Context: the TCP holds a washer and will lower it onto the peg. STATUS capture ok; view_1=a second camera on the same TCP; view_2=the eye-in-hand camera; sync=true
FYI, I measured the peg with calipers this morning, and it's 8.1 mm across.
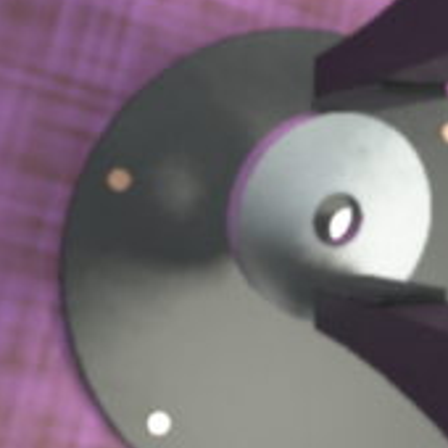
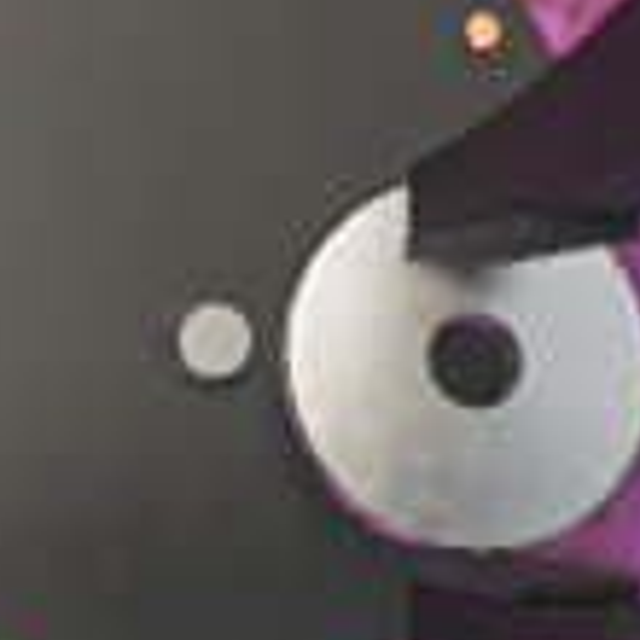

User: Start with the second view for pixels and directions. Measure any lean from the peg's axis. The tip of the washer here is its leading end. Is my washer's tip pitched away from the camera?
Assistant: Yes.
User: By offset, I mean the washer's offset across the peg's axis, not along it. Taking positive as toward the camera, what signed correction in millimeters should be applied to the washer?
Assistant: +17.6 mm
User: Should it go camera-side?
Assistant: Yes.
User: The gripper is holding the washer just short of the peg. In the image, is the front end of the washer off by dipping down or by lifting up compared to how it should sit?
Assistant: down
